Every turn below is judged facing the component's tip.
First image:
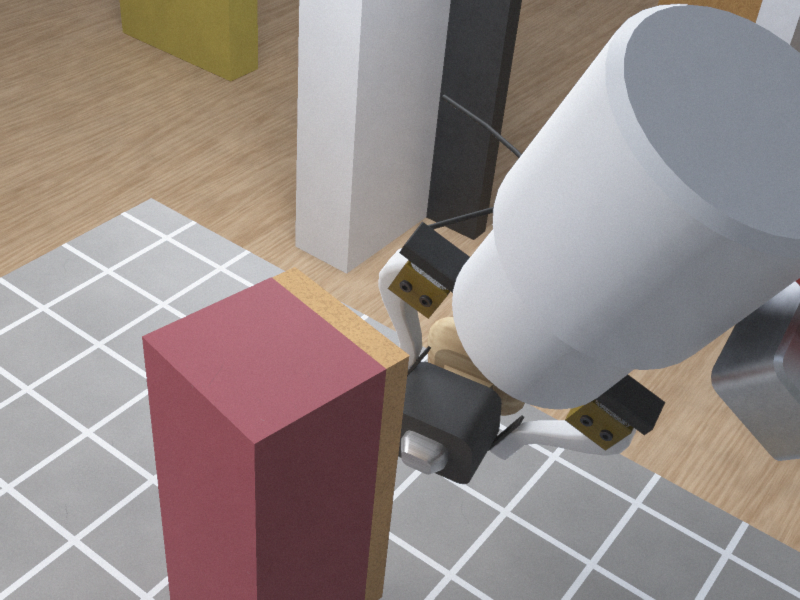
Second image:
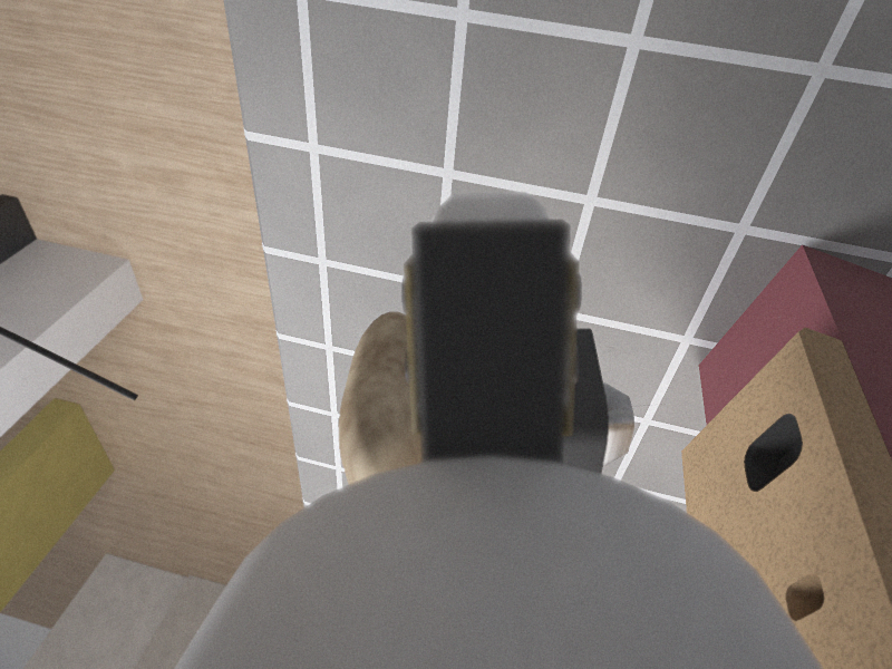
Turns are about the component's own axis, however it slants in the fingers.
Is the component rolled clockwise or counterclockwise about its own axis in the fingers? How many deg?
Counterclockwise, 25 deg
